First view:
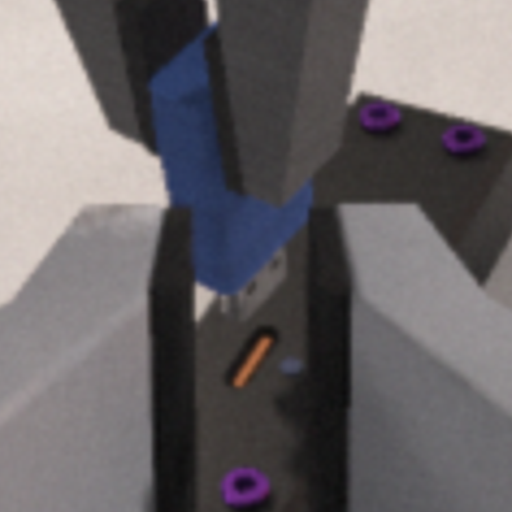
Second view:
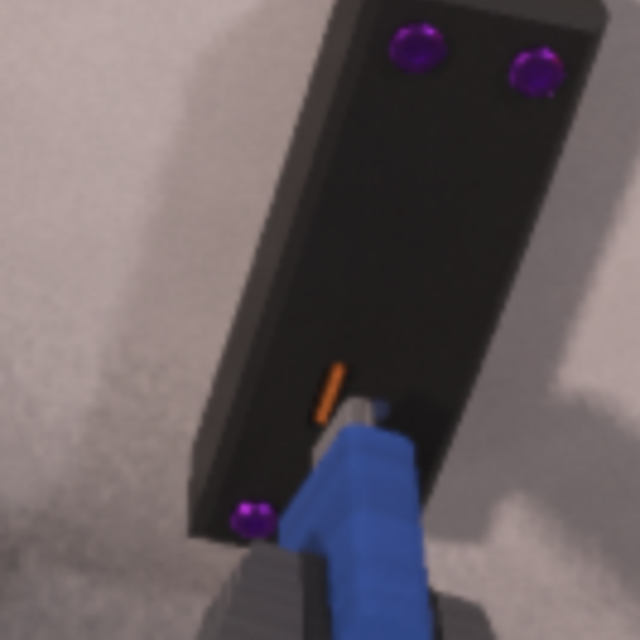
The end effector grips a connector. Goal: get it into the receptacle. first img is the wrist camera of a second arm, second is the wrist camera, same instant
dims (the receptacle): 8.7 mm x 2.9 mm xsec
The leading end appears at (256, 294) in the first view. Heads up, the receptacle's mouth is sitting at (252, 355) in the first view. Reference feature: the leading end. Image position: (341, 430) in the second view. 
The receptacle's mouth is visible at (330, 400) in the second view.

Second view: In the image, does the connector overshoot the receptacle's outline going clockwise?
Yes.
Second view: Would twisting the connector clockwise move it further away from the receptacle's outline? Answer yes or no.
Yes
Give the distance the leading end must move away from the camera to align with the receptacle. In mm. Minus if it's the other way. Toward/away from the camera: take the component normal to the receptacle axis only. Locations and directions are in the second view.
2
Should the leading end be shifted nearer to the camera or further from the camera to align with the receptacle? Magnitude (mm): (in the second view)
2 mm further
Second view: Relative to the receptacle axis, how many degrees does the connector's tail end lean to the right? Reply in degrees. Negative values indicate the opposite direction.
-1
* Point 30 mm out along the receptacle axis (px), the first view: (224, 115)
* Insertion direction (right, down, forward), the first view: [0.06, 0.66, 0.75]
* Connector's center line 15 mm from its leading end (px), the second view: (349, 547)
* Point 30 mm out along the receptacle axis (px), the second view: (350, 626)
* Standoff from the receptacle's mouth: 7 mm
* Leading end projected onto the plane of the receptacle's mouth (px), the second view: (337, 384)
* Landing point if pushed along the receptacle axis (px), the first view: (261, 343)
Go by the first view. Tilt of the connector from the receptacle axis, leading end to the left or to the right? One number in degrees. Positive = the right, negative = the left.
1
